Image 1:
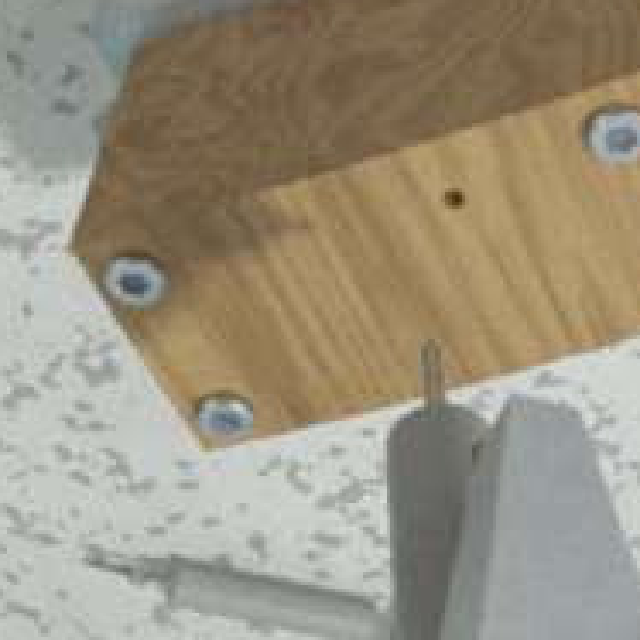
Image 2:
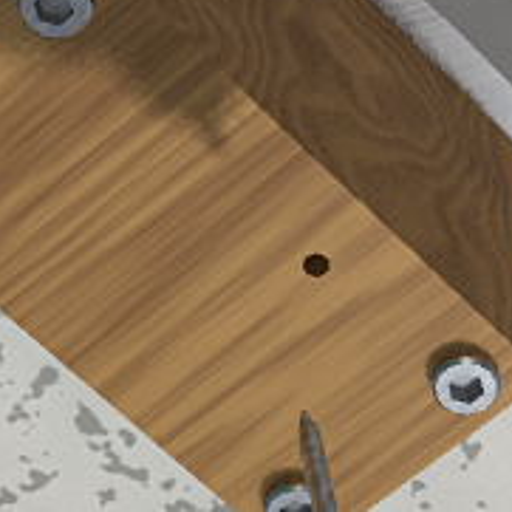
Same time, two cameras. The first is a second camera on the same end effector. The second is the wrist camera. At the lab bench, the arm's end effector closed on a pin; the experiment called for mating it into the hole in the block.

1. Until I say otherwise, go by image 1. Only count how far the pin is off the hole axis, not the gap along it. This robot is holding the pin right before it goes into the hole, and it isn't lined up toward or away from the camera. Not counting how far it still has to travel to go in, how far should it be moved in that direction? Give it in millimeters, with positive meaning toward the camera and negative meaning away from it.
-0.7 mm
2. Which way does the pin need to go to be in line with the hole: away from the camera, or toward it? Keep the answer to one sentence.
It needs to go away from the camera.
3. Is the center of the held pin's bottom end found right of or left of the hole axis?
left
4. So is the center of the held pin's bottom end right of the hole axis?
no
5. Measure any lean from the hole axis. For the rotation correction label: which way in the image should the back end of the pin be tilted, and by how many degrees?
Left, 3.8°
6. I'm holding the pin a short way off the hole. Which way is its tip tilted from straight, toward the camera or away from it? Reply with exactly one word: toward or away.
away
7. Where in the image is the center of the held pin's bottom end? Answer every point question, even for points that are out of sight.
[430, 338]
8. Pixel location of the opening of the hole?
[453, 199]
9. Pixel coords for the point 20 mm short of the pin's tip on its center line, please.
[442, 464]
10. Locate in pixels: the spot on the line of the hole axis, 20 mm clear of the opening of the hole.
[451, 329]
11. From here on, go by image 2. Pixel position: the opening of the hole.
[316, 265]
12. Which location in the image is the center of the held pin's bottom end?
[303, 411]
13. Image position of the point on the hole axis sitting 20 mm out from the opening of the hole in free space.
[304, 414]
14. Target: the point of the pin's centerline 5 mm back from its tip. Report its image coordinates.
[312, 454]
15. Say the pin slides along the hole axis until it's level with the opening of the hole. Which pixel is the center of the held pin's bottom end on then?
[316, 246]
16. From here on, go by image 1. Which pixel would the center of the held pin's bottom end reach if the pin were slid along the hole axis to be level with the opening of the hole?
[434, 193]
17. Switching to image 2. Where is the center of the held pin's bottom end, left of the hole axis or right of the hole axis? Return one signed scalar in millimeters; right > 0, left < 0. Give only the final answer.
-0.1
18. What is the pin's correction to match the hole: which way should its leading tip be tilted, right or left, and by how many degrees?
Right, 11.5 degrees
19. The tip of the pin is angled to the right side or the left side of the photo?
It is angled to the left side.
